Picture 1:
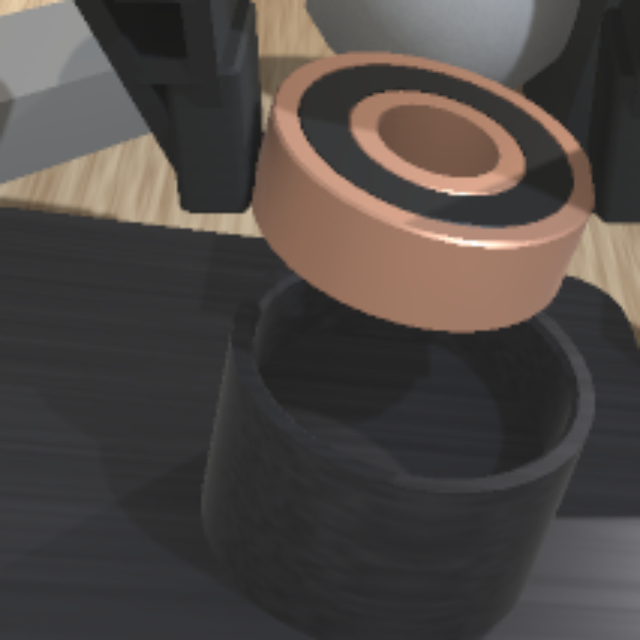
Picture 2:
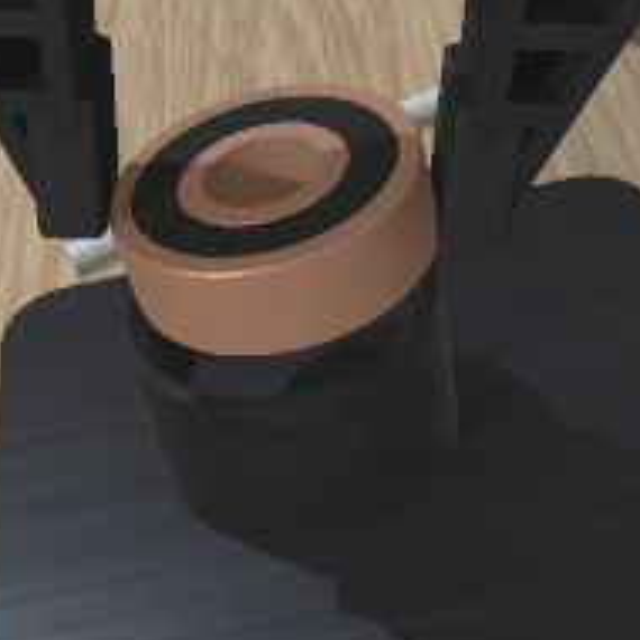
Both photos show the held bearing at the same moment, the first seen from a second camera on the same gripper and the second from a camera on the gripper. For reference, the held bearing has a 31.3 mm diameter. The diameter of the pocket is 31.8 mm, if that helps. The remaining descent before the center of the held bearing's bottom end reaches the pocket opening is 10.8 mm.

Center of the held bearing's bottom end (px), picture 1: (410, 224)
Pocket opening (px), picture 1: (416, 358)
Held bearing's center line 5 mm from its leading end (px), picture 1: (424, 182)
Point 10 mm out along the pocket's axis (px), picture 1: (439, 277)
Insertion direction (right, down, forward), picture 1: [-0.22, 0.78, 0.59]
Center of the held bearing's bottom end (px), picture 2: (284, 249)
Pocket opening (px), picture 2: (274, 291)
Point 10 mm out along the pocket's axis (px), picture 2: (257, 220)
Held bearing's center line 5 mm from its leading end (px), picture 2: (273, 210)
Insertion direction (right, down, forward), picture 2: [0.19, 0.73, 0.66]
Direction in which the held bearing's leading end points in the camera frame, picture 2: [0.24, 0.74, 0.63]
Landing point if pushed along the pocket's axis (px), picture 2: (302, 327)
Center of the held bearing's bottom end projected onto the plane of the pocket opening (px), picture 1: (386, 311)

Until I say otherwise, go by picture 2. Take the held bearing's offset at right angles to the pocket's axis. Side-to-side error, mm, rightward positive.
2 mm

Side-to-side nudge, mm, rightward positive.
-2 mm

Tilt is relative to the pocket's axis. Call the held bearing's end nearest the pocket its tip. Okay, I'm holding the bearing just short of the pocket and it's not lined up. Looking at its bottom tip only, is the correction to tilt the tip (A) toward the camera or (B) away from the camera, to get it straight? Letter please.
B

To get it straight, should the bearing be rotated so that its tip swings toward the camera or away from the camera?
Away from the camera

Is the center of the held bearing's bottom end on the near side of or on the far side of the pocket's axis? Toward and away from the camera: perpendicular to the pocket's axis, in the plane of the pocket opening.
Near side

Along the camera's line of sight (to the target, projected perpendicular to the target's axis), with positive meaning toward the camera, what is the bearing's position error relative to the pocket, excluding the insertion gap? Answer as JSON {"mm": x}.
{"mm": 7}
